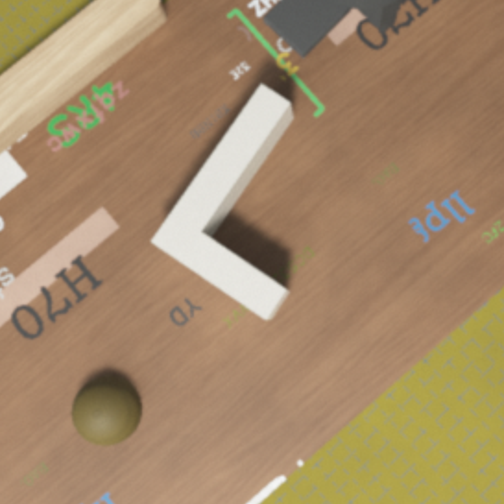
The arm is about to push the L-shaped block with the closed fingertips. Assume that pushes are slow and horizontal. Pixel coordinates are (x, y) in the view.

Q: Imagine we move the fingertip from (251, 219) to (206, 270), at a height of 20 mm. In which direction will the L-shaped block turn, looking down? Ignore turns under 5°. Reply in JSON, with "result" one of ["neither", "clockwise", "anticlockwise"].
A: {"result": "clockwise"}
